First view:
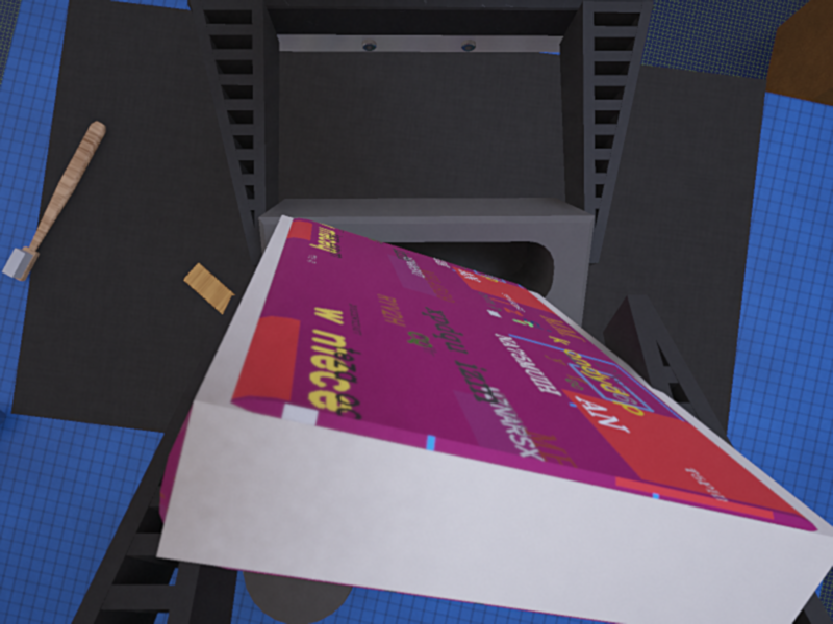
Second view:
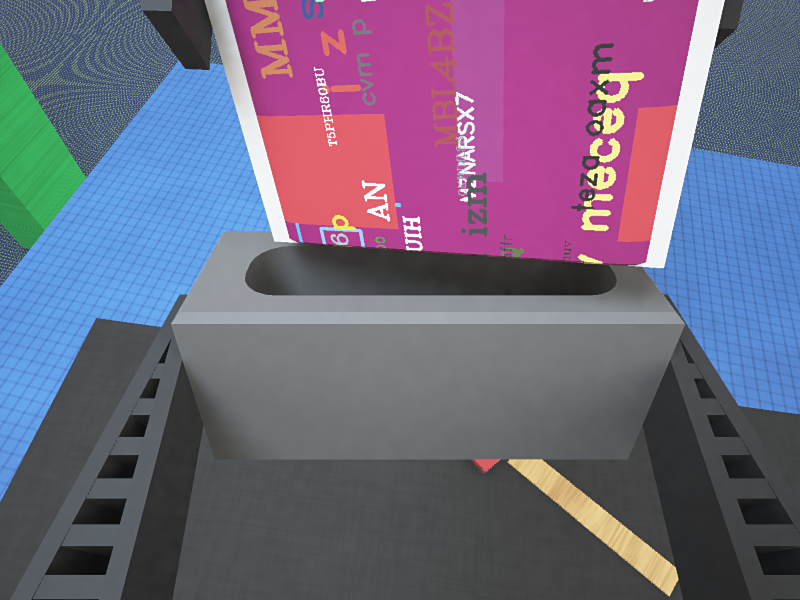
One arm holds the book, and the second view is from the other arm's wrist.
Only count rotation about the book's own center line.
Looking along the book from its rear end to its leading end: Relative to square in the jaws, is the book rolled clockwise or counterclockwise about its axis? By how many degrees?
19° clockwise
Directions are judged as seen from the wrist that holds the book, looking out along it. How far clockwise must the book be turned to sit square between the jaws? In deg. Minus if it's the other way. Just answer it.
-19
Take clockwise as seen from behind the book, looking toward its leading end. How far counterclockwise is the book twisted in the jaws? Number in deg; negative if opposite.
-19
